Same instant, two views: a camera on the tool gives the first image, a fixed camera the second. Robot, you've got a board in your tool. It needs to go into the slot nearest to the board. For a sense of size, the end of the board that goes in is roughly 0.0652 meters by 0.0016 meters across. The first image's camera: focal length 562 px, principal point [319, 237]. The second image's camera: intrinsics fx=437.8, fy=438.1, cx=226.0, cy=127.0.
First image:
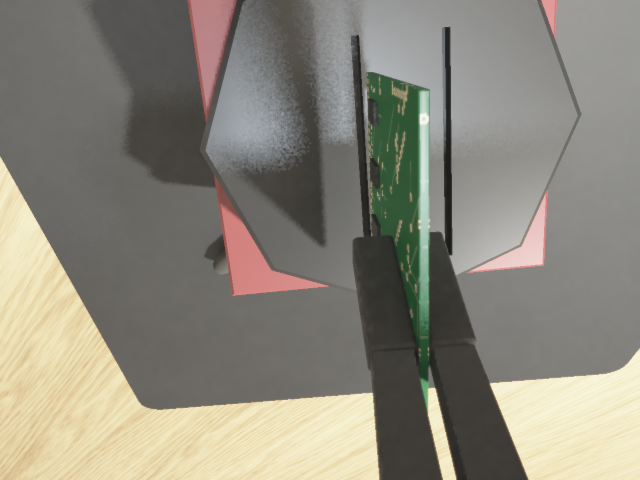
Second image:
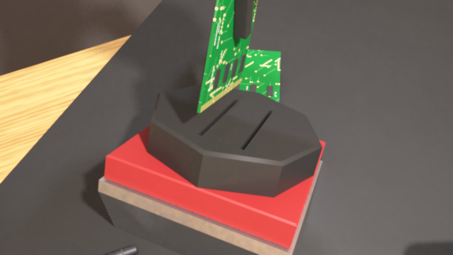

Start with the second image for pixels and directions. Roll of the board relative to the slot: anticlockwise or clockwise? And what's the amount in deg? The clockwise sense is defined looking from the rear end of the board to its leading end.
2° clockwise
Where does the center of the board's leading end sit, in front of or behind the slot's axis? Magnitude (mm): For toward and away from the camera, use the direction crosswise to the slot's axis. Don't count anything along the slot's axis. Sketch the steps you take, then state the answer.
The second image: leading end at [221, 96], slot at [220, 115]
The first image: leading end at [373, 199], slot at [362, 157]
Let g be the gap along the axis, d the offset away from the second image's camera, and s the offset to the right in the second image
s ≈ -1.8 mm
In the second image it looks 11.1 mm out along the axis: 0.92 g + 0.4 d = 11.1
In the first image it looks 11.1 mm out along the axis: 0.22 g - 0.96 d + 0.19 s = 11.1
Solving: g = 15.7 mm, d = -8.3 mm
=> 8.3 mm in front
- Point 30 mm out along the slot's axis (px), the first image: [376, 181]
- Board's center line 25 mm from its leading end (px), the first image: [387, 228]
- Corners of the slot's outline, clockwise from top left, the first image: [350, 37], [359, 37], [372, 261], [365, 262]
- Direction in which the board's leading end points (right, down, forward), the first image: [-0.04, -0.32, 0.95]
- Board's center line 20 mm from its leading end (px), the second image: [227, 63]
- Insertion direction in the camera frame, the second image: [-0.19, 0.89, 0.42]
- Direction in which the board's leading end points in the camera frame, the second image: [-0.19, 0.89, 0.41]
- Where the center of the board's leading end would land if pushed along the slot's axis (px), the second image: [216, 120]
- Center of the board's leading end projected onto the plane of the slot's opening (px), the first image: [366, 185]
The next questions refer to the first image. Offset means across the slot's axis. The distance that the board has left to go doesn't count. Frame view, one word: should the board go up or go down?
up
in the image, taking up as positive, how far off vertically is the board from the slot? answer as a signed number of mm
-8.4 mm
